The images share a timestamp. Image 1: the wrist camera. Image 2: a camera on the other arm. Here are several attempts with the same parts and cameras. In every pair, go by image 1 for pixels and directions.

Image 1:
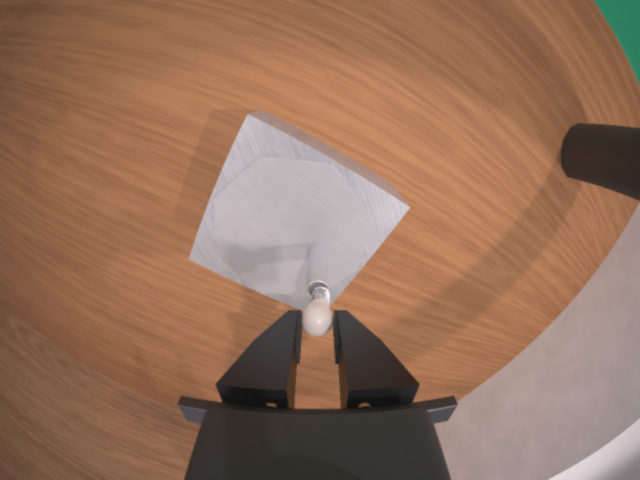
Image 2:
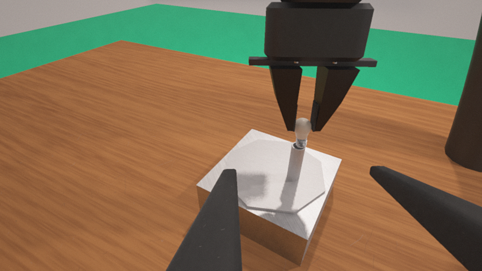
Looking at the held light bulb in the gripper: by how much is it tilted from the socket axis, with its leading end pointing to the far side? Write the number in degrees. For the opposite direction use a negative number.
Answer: 0.1
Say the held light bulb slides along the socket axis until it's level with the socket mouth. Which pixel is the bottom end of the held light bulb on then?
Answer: (321, 291)
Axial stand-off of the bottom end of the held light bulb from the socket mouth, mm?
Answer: 2.1 mm

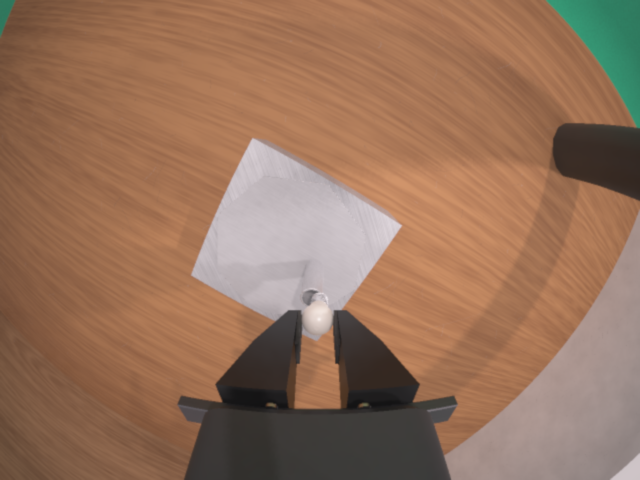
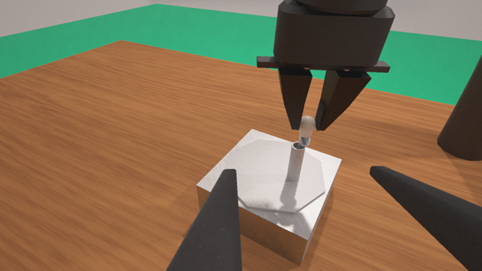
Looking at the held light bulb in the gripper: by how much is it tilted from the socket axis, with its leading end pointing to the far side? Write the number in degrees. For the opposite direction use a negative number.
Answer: 3.1
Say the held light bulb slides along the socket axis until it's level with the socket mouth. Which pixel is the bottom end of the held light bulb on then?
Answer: (319, 297)
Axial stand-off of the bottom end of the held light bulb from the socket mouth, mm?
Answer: 2.9 mm

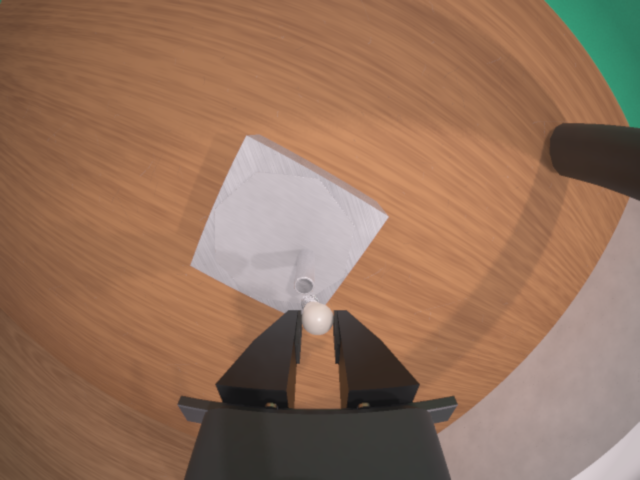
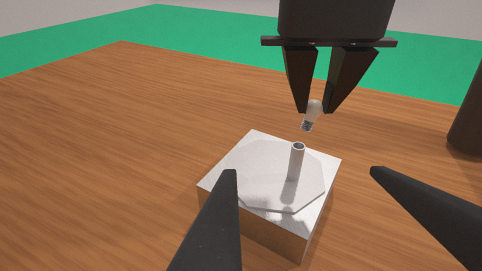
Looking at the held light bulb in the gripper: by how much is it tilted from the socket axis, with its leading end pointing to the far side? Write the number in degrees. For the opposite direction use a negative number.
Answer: 11.1
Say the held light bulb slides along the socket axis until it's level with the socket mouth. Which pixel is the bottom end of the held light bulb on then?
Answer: (309, 284)
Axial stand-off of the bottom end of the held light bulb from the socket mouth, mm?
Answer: 21.5 mm

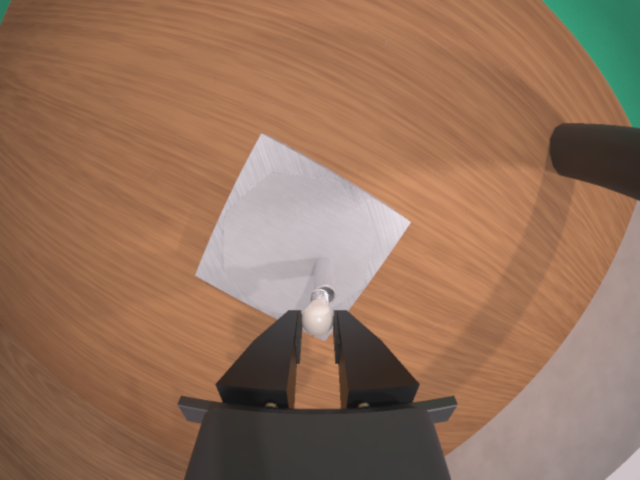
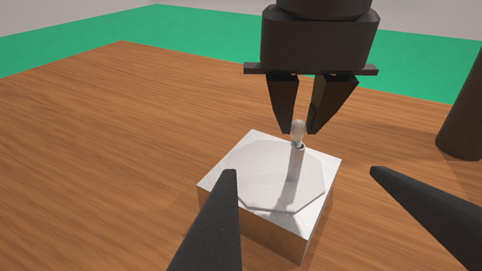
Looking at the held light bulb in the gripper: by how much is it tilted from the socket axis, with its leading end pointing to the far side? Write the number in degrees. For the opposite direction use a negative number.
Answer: -5.7
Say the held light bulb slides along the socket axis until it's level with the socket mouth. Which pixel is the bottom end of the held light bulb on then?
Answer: (319, 295)
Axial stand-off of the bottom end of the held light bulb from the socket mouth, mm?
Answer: 0.8 mm
